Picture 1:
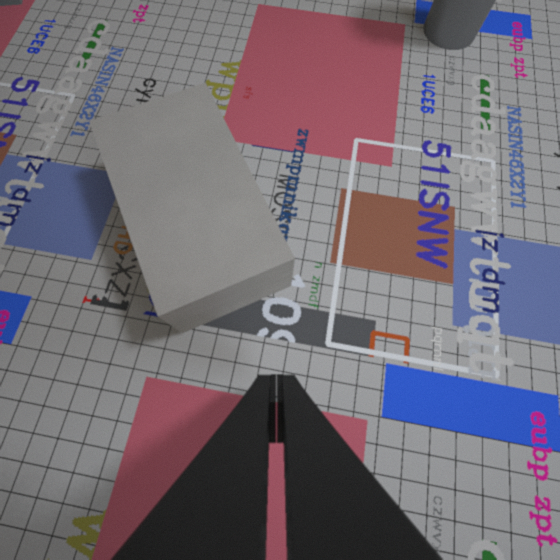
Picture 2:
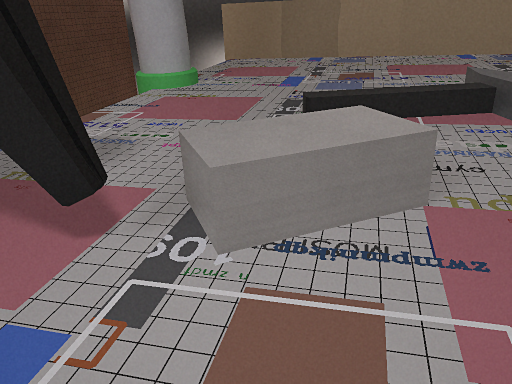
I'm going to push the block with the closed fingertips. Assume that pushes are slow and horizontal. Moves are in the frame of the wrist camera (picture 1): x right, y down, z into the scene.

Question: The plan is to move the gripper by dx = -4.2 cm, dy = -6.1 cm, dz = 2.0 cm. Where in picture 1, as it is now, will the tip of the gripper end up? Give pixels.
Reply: (189, 251)

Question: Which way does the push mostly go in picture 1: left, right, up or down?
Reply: up

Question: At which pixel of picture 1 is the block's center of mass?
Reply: (194, 206)

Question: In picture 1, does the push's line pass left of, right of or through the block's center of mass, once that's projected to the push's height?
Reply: Left of it

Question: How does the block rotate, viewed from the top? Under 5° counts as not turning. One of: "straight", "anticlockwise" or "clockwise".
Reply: clockwise

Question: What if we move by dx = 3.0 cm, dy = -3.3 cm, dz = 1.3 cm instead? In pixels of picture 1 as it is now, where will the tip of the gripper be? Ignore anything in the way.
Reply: (341, 312)

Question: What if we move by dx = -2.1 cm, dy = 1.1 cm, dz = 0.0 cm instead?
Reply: (226, 418)
